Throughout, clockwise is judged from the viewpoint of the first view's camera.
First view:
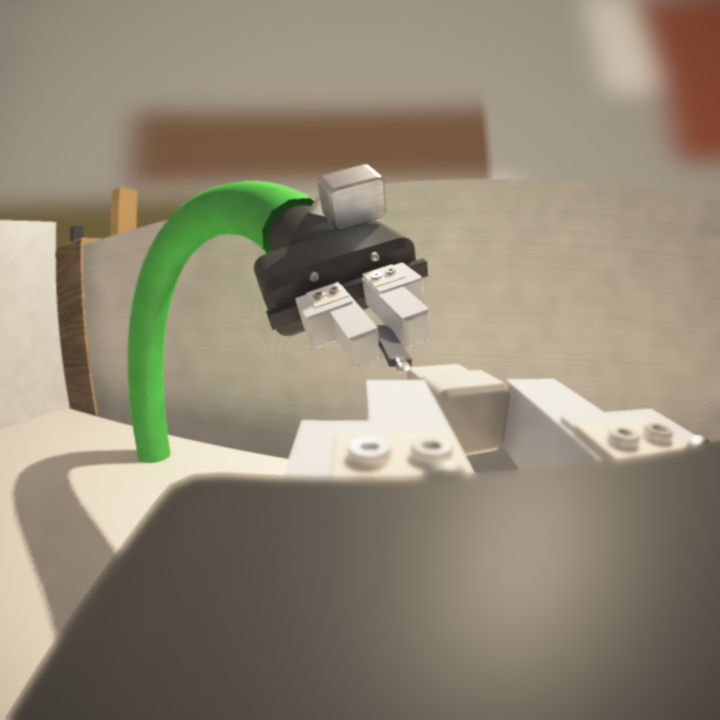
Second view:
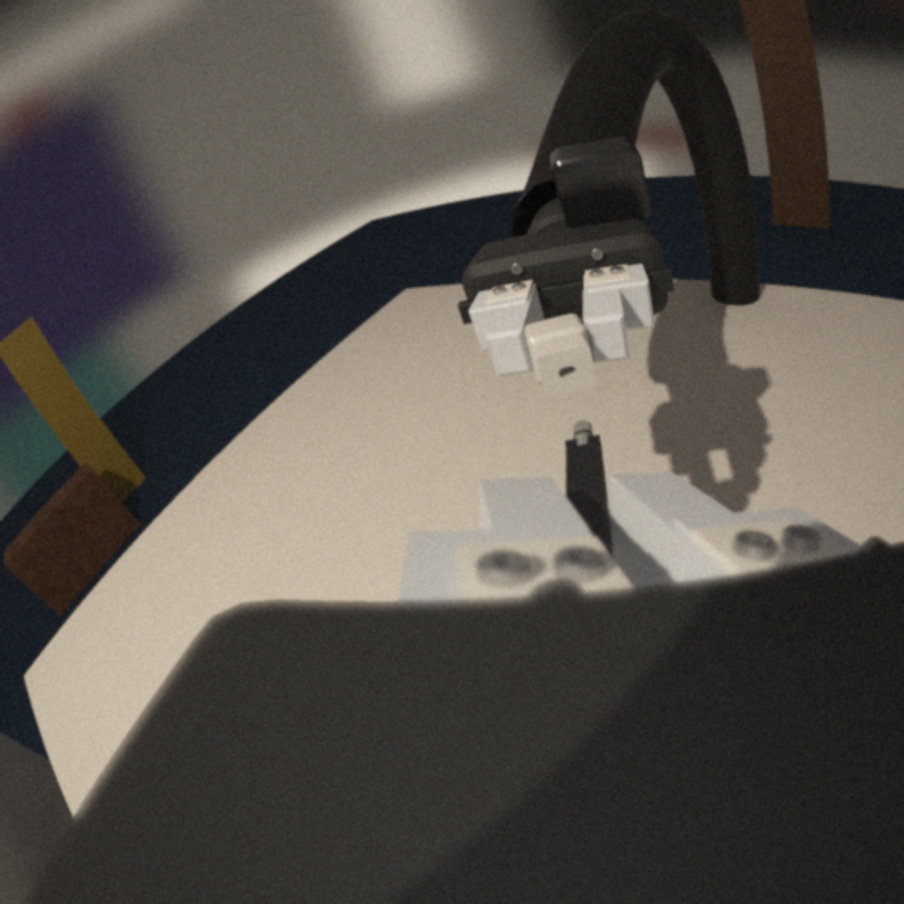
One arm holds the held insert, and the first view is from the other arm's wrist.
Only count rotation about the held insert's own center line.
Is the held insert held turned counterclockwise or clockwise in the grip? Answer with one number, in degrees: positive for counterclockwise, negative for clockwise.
-18.3

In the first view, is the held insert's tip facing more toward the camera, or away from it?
Toward

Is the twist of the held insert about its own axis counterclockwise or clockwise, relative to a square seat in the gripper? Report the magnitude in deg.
Clockwise, 18.3°
